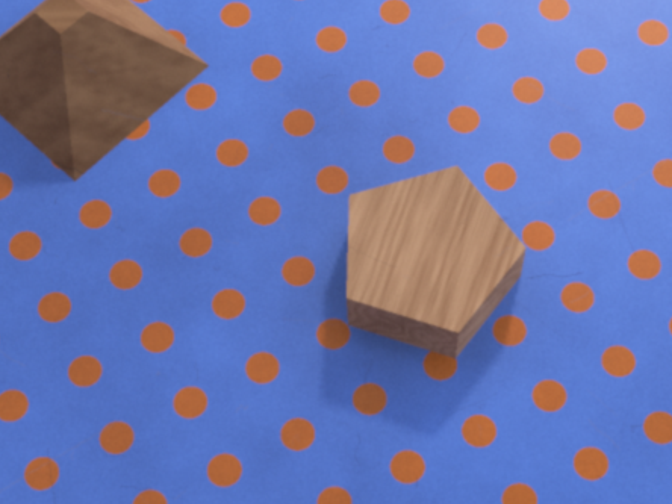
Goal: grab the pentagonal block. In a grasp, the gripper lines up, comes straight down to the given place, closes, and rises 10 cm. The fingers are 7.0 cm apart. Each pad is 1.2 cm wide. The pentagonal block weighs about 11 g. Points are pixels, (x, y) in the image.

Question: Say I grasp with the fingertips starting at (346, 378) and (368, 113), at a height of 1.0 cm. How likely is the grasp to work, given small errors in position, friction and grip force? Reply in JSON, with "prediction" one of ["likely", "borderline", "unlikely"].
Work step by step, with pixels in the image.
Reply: Way in: clear.
The fingers overlap it by 0.5 cm from their tips.
Width at the pads: 3.1 cm
Once gripped, the pads press on it about 20° from head-on.
Weight: about 11 g
Center of mass: (426, 261), 1.6 cm horizontally from the middle of where it's gripped
The pads can hold that.
Answer: {"prediction": "likely"}
